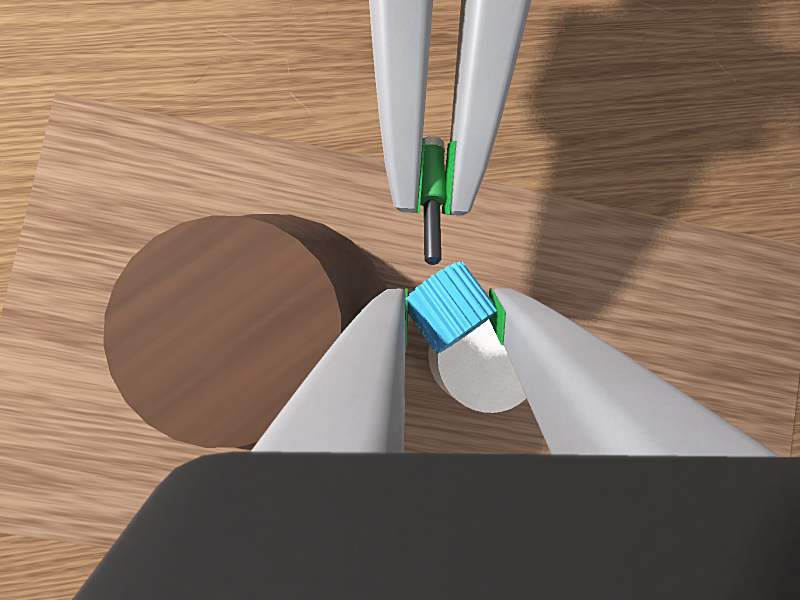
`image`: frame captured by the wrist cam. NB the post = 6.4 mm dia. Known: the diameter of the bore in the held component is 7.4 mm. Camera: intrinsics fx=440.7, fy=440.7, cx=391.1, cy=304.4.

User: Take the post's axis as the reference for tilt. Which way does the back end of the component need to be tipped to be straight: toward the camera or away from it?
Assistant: The back end needs to be tipped toward the camera.

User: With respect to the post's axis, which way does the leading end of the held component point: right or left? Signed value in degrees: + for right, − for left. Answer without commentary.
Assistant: -34

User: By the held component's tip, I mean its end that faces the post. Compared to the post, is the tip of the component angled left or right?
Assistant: Left.

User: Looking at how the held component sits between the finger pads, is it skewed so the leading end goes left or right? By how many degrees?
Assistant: left, 34 degrees

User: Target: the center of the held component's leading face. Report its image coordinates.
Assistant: (432, 284)

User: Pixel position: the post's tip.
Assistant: (433, 263)

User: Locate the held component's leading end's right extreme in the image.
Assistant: (459, 265)

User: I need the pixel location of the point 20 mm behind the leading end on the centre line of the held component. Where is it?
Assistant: (465, 328)

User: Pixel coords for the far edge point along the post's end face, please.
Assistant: (433, 264)

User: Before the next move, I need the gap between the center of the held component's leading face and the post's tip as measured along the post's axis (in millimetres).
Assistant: 8.2 mm
